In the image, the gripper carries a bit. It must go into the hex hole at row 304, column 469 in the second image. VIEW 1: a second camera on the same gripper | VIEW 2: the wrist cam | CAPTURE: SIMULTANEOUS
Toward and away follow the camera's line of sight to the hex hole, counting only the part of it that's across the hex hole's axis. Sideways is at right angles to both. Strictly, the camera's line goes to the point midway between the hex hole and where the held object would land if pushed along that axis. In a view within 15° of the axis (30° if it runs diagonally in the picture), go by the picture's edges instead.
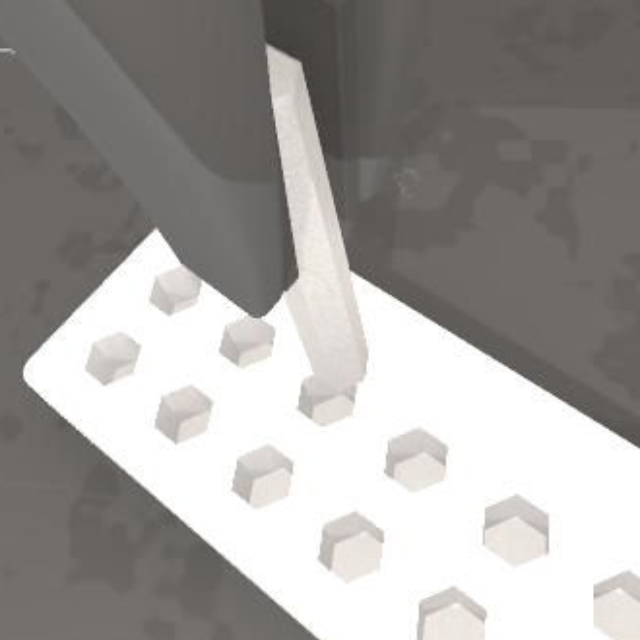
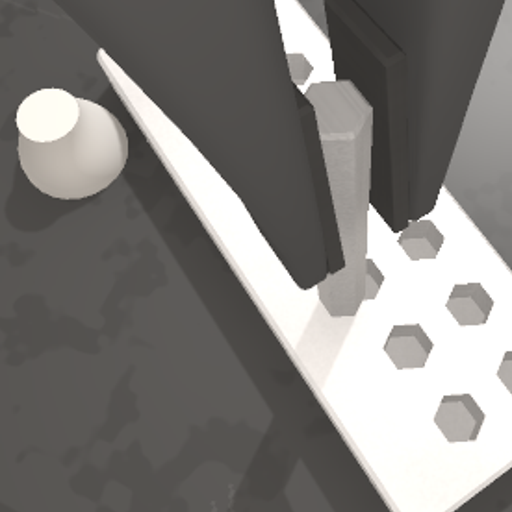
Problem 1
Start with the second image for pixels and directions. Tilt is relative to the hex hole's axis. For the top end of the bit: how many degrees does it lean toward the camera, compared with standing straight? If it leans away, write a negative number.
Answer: -3°
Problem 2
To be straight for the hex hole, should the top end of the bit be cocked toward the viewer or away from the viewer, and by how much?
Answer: Toward the viewer, 3°
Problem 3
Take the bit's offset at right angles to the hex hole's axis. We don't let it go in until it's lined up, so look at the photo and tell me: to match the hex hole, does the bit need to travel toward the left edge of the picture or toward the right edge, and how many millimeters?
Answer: Toward the right edge, 22.5 mm
